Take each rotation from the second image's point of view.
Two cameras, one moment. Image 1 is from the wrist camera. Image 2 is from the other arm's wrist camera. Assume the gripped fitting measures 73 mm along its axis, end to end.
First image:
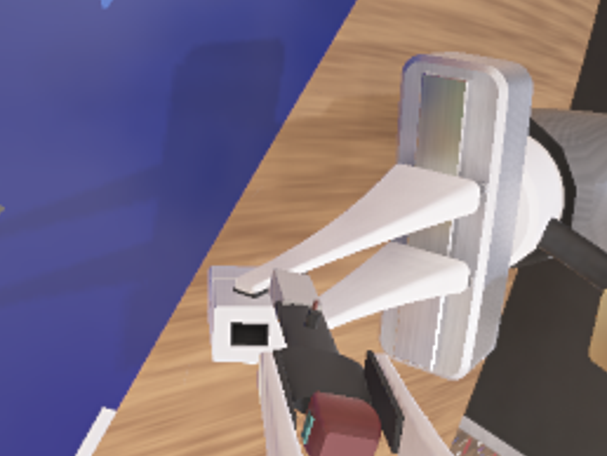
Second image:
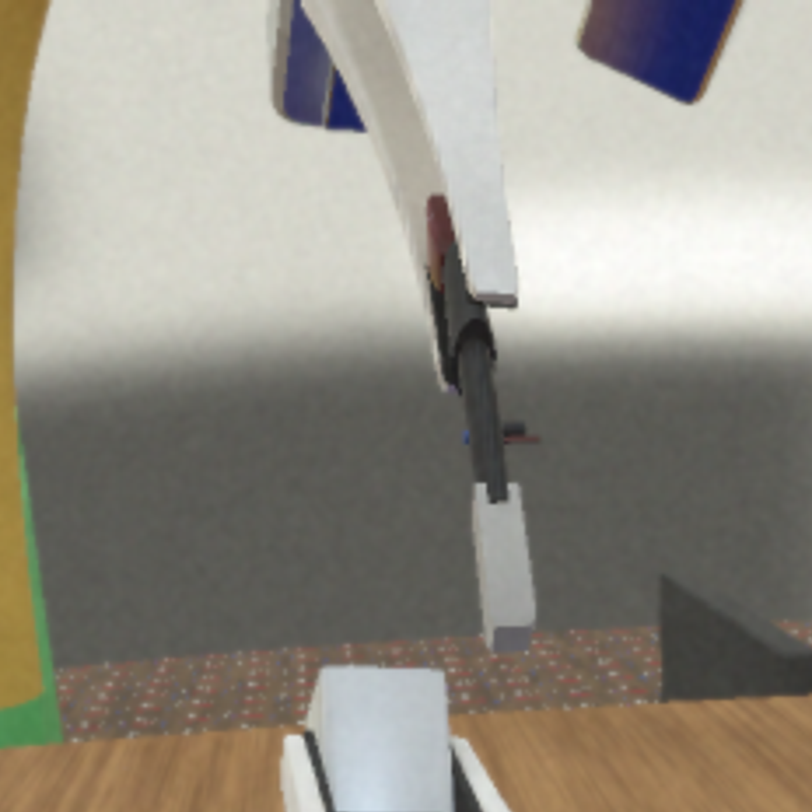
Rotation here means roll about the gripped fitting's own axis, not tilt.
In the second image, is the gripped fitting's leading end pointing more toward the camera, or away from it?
toward

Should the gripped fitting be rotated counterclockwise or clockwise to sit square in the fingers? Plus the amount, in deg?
clockwise, 10°

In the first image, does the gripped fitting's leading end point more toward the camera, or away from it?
away

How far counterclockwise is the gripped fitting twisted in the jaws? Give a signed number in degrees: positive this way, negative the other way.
10
